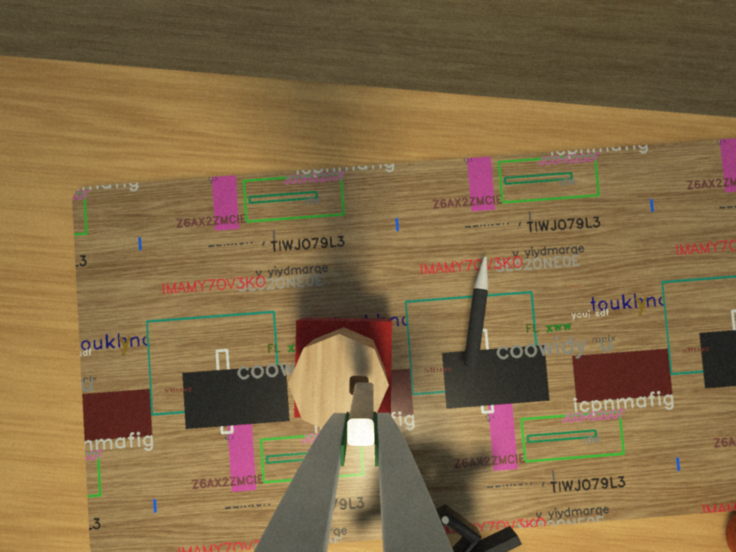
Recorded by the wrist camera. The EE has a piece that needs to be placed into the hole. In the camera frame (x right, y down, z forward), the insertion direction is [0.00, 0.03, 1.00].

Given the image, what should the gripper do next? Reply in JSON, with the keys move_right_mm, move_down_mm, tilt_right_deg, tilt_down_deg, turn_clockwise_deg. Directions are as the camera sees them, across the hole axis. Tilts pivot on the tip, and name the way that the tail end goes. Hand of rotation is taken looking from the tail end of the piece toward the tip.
{"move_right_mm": -3.7, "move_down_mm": 0.2, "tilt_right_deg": 1, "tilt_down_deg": -2, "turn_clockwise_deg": 1}
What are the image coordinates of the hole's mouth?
(358, 385)
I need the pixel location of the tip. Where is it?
(364, 392)
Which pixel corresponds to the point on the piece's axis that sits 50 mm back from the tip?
(361, 425)
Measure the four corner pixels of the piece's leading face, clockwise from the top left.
(354, 382), (373, 382), (373, 401), (354, 401)
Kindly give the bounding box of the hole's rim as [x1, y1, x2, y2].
[349, 375, 368, 395]
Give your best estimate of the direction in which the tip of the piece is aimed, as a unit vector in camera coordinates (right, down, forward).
[0.02, 0.00, 1.00]
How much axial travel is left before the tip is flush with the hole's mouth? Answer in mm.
Unclear from nearly end-on: about 0 to 25 mm. A side view would help.
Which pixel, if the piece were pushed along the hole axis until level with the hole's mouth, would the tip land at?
(364, 385)
